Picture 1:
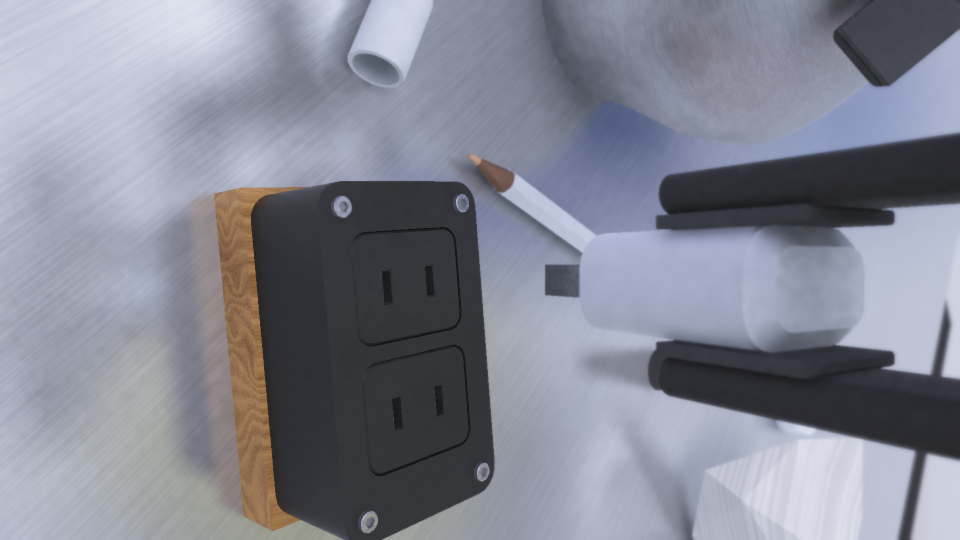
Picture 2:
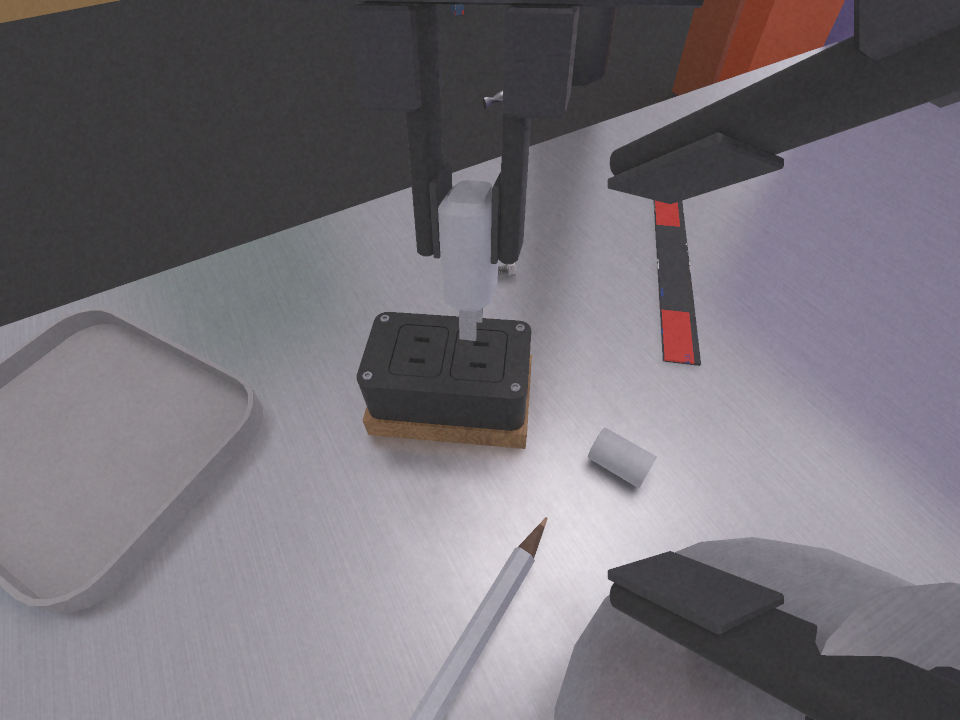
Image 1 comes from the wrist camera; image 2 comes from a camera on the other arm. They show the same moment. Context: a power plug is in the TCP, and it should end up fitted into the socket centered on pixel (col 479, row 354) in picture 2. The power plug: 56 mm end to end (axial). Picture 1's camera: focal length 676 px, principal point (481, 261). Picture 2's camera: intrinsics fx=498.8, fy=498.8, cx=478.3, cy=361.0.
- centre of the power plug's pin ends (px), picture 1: (571, 279)
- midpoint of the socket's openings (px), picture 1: (410, 283)
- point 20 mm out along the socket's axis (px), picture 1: (471, 283)
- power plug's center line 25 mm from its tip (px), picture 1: (660, 282)
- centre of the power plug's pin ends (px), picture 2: (471, 330)
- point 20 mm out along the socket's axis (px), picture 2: (478, 326)
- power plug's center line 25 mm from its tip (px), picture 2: (470, 274)
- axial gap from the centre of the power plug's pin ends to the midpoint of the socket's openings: 35 mm
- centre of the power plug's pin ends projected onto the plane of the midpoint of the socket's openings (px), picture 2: (474, 380)
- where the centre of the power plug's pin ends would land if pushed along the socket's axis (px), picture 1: (457, 280)
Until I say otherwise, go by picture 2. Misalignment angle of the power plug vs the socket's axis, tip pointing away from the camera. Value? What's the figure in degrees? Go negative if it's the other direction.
-14
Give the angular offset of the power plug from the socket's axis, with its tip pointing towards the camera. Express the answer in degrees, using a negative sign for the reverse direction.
14
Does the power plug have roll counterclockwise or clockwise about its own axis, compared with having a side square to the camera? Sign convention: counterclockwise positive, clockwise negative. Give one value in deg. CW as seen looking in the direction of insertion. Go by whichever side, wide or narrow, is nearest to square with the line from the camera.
-13
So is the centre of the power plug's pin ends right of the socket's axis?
no
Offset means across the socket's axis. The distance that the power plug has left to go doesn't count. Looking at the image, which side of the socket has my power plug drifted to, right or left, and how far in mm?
Left, 3 mm
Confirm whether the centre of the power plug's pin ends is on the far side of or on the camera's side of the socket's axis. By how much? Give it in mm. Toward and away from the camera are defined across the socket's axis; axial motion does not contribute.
15 mm to the camera's side
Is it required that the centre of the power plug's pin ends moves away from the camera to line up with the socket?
yes
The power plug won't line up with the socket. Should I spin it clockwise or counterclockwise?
Spin it 5° counterclockwise.
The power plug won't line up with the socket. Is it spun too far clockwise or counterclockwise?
It's spun 5° too far clockwise.
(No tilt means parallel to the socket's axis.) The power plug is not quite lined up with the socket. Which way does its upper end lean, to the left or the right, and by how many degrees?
To the right, 2°
